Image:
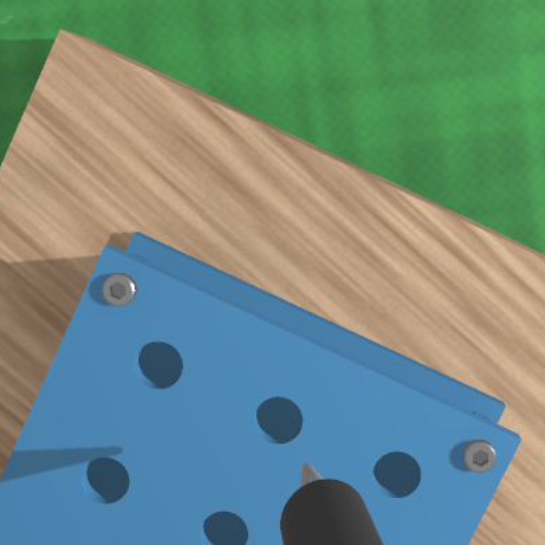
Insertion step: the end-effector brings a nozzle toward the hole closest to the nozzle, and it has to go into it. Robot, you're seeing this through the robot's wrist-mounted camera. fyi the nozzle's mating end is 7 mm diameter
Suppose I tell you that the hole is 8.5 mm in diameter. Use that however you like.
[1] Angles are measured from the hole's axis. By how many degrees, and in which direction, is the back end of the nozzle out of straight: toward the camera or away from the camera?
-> 4°, toward the camera

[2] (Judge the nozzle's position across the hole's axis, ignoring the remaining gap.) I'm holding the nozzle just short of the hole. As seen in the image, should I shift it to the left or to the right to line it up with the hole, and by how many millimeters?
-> To the left, 6.3 mm

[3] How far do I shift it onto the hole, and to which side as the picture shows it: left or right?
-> 6.3 mm to the left

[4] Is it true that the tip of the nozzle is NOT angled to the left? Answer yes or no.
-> no

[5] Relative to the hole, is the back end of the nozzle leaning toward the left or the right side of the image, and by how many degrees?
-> Toward the right side, 11 degrees

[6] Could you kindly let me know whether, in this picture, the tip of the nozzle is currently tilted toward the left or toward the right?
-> The tip is tilted toward the left.
